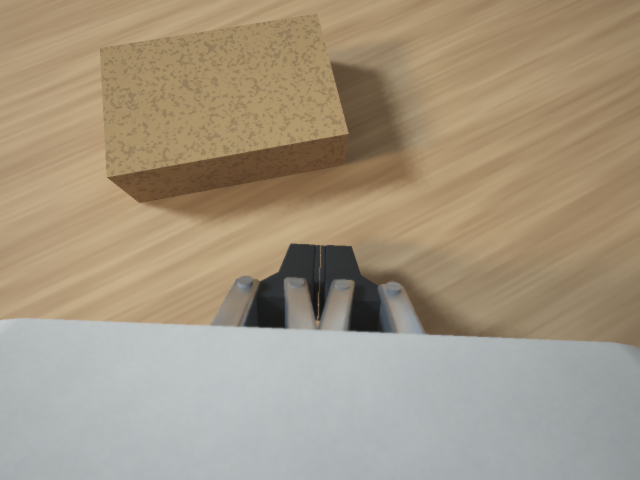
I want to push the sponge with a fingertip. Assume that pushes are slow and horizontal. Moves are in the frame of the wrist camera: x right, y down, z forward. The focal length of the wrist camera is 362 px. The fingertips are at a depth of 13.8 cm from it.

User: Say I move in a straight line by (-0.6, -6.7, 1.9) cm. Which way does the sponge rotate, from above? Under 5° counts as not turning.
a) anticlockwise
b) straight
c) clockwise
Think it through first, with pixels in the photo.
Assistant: The push goes from (320, 263) to (305, 106).
In the photo, it goes mostly up.
The center of mass is at (227, 109).
The push's line passes right of the center of mass.
Pushing up, right of the center of mass, turns it counterclockwise.
Answer: a
